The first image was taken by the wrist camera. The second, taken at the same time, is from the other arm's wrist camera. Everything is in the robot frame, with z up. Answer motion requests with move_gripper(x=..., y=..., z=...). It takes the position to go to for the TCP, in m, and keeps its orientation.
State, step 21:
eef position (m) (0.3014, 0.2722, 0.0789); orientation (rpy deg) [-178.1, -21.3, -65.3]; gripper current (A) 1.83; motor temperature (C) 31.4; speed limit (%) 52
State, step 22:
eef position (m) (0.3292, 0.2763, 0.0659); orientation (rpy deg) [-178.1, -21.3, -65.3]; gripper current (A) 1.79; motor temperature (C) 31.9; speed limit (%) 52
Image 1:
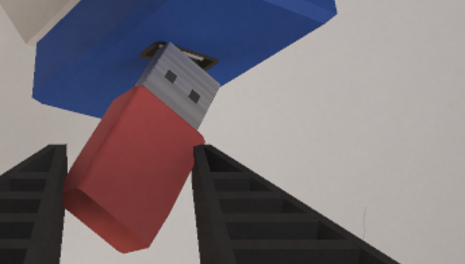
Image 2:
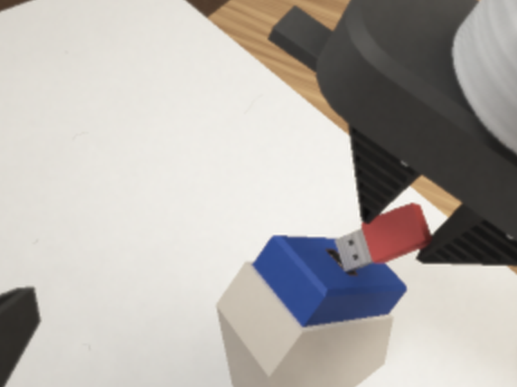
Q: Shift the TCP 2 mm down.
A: move_gripper(x=0.3292, y=0.2763, z=0.0639)
